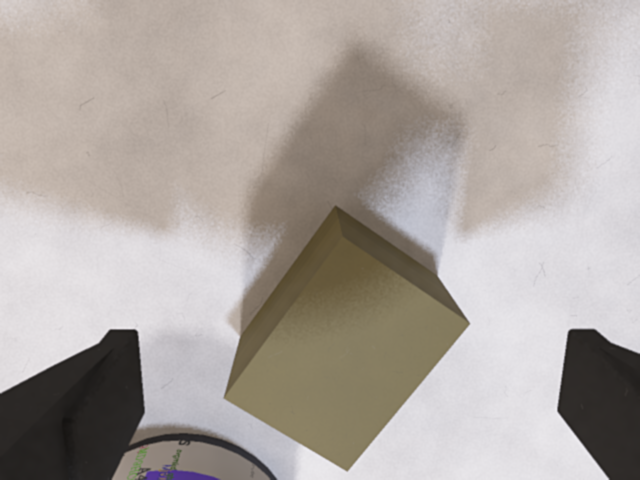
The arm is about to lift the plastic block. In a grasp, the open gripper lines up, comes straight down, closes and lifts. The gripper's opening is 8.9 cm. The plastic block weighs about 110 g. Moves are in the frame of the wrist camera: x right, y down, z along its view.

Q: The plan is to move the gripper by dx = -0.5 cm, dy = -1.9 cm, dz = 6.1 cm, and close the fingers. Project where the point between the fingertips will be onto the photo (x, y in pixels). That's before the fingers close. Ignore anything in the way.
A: (325, 267)

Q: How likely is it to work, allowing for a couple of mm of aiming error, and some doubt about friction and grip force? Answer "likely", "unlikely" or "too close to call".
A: too close to call

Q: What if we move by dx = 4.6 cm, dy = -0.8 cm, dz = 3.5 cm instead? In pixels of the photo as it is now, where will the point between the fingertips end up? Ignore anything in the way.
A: (514, 313)

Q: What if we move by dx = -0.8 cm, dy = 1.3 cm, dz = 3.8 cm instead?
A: (315, 385)
